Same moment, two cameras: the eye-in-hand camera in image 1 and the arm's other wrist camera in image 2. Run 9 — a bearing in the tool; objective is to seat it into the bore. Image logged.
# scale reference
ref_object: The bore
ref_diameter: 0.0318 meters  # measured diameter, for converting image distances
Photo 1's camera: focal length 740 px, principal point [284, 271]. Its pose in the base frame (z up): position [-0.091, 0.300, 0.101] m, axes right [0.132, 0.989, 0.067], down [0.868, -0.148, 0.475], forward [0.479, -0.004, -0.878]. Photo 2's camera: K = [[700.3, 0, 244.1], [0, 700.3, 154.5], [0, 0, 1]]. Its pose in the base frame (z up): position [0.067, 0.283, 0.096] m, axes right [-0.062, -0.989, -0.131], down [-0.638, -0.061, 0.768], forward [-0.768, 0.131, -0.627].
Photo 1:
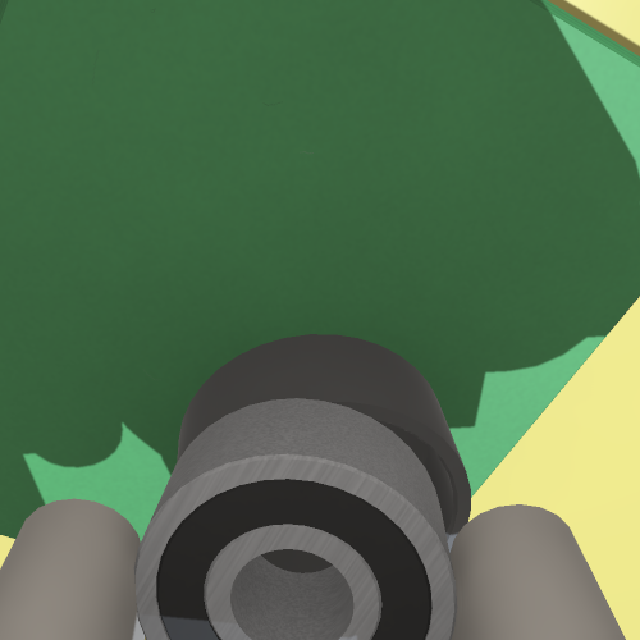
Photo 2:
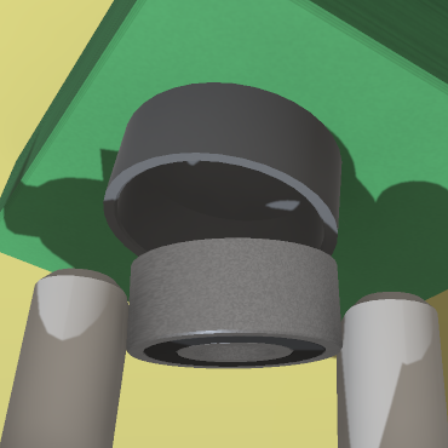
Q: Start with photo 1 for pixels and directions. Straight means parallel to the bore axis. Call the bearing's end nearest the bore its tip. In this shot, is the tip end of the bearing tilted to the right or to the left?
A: It's tilted to the right.
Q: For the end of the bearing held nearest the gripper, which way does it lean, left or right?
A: left
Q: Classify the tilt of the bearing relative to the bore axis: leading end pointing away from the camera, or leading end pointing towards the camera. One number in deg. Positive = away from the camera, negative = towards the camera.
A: 15
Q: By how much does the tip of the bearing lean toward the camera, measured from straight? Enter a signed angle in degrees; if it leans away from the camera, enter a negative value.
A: -15°
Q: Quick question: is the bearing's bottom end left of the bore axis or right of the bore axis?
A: left
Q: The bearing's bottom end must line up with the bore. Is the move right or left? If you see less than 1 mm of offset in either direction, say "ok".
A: right
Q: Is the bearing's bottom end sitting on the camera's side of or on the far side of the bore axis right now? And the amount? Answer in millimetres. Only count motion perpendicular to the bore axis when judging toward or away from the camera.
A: camera's side, 4 mm
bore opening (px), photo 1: [323, 520]
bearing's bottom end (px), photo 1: [300, 527]
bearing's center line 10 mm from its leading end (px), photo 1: [293, 586]
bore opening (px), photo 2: [219, 228]
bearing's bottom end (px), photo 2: [234, 270]
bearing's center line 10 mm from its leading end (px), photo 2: [234, 336]
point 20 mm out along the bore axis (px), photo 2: [196, 352]
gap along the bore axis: 4 mm
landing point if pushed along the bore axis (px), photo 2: [238, 245]
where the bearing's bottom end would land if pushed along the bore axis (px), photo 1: [297, 497]
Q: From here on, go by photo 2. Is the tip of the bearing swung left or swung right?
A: It's swung left.
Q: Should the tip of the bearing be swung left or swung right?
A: It should be swung right.
